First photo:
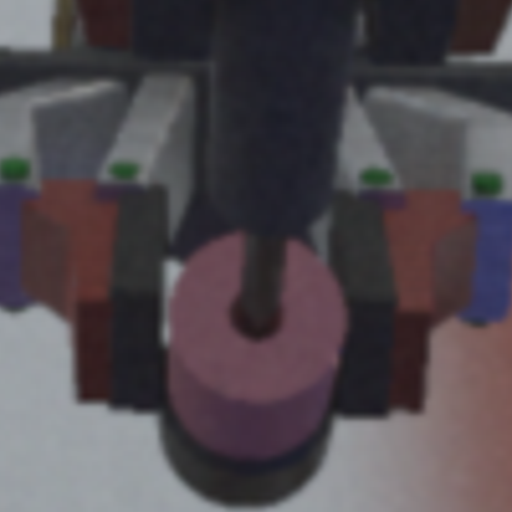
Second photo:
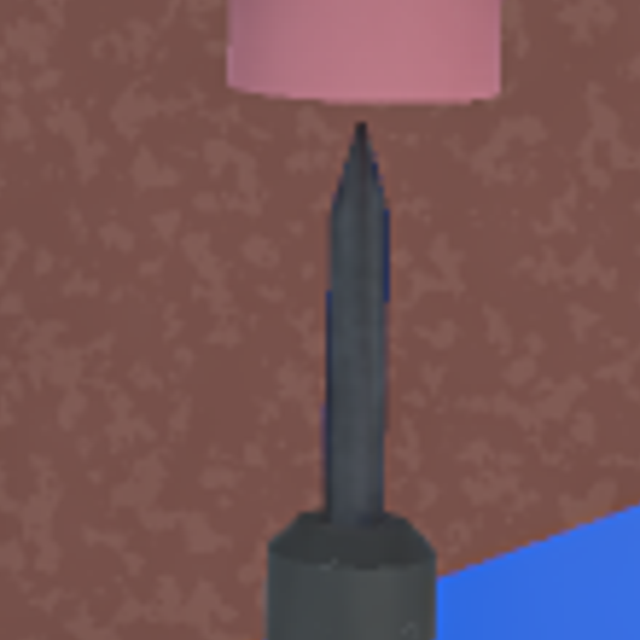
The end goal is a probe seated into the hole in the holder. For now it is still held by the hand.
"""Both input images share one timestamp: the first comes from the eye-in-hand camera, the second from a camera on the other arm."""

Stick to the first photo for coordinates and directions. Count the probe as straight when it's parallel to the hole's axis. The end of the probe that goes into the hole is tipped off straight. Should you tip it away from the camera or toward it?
away
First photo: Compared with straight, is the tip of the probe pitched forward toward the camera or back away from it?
The tip is pitched forward toward the camera.
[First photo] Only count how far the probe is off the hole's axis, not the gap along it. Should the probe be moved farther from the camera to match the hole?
Yes
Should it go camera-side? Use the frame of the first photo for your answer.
No.
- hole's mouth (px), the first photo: x=256, y=314
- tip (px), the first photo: x=258, y=326
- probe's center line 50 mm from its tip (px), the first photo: x=280, y=72
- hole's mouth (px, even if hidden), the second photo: x=363, y=87
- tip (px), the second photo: x=361, y=123
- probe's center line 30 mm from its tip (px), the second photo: x=352, y=533
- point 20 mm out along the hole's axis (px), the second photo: x=355, y=357
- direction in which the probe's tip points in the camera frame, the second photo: [0.03, -0.99, 0.12]
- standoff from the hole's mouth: 3.0 mm
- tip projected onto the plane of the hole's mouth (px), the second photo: x=362, y=84
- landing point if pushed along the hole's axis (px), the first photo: x=257, y=335
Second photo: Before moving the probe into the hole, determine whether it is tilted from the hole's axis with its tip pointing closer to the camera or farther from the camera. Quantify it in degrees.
farther, 6°
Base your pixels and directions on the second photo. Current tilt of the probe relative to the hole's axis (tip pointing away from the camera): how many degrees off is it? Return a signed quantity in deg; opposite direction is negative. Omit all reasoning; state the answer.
+6
